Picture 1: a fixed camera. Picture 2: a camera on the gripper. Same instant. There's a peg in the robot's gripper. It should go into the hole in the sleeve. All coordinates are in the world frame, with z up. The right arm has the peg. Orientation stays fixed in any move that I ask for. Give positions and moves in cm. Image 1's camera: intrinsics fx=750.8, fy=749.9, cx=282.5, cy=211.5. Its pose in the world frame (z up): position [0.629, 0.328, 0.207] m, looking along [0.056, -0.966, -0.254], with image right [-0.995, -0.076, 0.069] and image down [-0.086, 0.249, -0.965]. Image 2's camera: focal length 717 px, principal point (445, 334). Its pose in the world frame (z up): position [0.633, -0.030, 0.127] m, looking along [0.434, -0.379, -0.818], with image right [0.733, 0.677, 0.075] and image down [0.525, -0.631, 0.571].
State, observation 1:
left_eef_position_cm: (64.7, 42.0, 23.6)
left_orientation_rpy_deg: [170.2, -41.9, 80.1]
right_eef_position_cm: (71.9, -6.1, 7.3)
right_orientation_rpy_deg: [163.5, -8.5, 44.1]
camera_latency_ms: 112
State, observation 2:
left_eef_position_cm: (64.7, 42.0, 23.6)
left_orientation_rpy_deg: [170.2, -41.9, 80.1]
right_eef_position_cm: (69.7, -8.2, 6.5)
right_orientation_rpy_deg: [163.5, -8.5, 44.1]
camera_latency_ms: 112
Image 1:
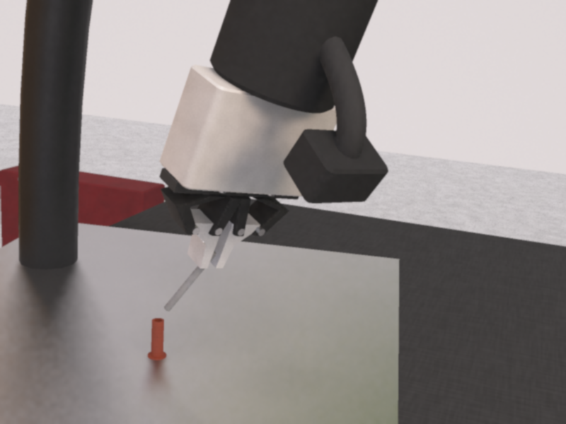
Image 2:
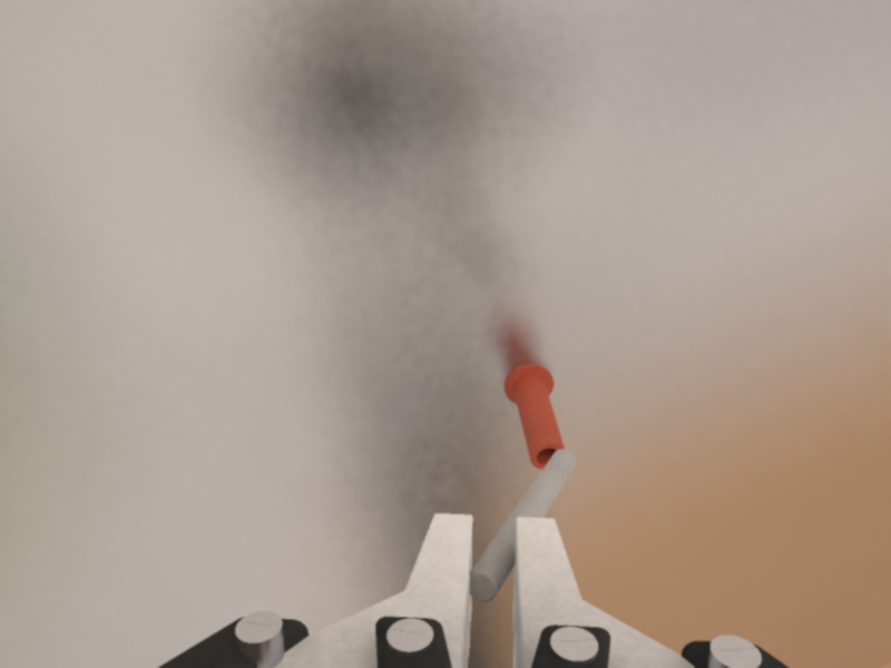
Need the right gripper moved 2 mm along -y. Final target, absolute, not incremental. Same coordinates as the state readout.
(69.7, -8.4, 6.5)

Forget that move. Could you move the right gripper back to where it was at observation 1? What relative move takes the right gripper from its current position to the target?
(2.2, 2.1, 0.8)
